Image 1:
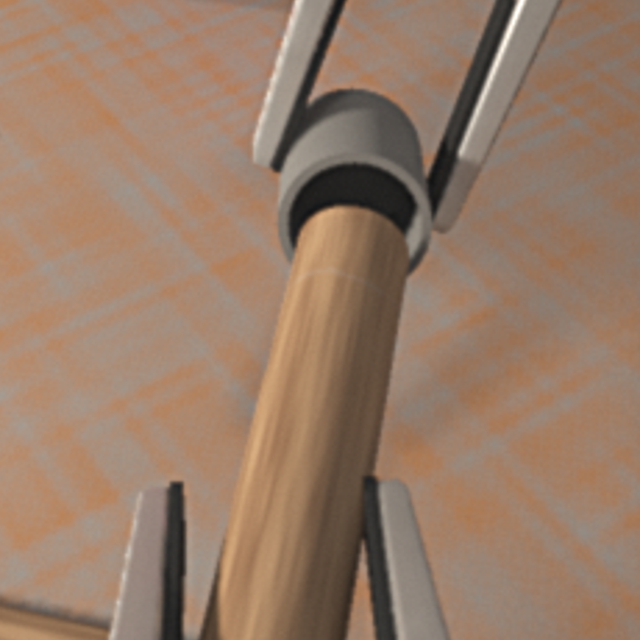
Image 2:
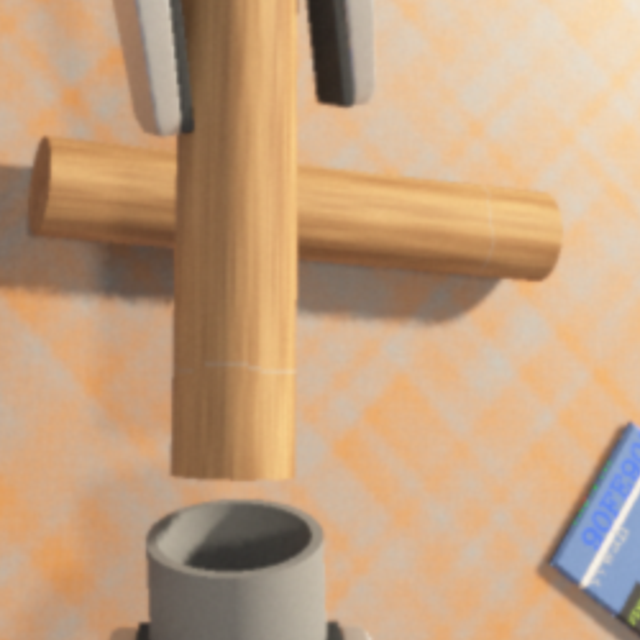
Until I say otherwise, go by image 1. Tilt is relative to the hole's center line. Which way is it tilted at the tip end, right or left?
right
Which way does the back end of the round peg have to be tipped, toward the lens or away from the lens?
Toward the lens
